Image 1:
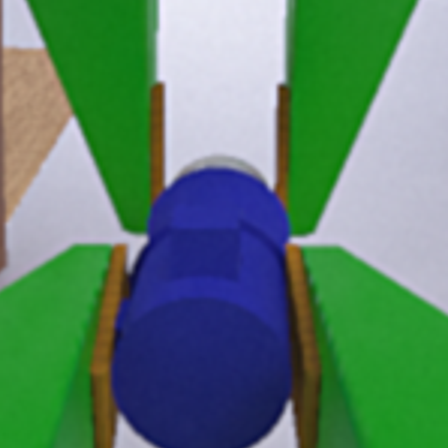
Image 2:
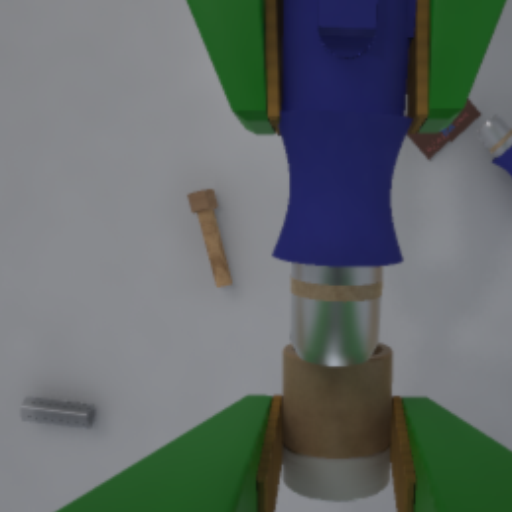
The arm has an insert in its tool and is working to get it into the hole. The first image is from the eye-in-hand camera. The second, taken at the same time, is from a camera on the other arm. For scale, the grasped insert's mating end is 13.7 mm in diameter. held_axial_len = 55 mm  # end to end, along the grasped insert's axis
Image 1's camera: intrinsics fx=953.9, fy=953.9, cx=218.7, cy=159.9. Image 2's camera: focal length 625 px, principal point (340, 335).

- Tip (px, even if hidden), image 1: (222, 201)
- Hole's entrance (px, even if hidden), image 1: (217, 263)
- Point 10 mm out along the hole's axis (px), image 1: (217, 293)
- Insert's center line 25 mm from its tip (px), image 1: (215, 262)
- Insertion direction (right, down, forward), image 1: [0.01, -0.34, 0.94]
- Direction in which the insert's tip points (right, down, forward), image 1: [0.04, -0.27, 0.96]
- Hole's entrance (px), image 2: (337, 348)
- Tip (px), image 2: (333, 354)
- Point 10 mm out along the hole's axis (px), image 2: (338, 290)
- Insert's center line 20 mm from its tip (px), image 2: (339, 223)
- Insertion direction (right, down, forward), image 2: [-0.01, 0.98, 0.19]
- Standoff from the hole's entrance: 1 mm
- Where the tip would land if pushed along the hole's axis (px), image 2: (333, 363)
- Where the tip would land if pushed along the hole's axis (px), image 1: (222, 197)

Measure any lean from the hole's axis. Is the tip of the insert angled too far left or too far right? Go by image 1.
Too far right

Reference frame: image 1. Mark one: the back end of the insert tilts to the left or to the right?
left

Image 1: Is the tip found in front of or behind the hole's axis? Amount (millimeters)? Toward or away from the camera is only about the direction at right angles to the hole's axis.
In front, 11 mm

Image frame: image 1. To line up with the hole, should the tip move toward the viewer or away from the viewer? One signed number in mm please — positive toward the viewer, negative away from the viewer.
-11

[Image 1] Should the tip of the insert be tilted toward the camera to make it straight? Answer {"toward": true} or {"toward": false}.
{"toward": true}

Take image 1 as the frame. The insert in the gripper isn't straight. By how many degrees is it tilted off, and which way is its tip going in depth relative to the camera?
4°, tip away from the camera

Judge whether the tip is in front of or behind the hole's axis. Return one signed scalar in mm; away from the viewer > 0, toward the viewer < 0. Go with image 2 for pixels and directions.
-11

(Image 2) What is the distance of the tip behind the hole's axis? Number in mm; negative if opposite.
-11

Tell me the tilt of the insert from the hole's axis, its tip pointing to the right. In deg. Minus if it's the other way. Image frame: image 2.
-2
